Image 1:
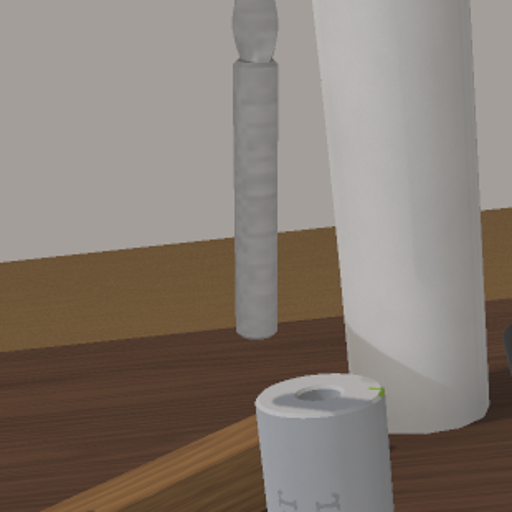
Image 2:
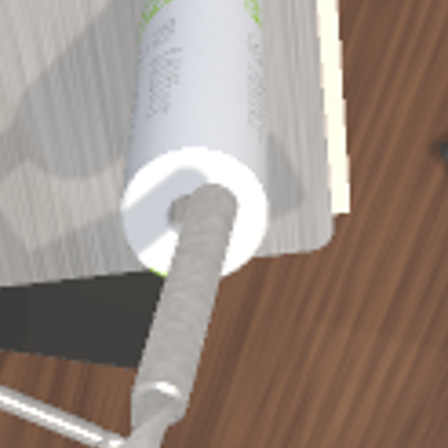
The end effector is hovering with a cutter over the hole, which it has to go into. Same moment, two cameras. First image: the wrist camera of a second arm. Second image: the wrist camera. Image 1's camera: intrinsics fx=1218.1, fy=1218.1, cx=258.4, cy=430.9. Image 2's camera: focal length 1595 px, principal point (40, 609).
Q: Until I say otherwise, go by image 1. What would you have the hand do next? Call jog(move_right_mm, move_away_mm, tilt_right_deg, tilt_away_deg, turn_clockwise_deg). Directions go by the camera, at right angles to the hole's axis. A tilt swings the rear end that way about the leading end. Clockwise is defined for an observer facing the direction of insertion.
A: jog(6.3, -0.4, -6, 7, 0)
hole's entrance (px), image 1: (319, 392)
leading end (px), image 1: (256, 333)
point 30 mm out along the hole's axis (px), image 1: (293, 119)
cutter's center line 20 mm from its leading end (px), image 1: (255, 153)
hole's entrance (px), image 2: (193, 219)
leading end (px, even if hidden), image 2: (214, 202)
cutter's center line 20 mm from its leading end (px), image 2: (177, 335)
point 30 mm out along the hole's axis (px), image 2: (185, 400)
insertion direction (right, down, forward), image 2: [0.09, -0.68, 0.72]
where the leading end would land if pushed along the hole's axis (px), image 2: (215, 163)
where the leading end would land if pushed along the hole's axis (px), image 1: (263, 397)
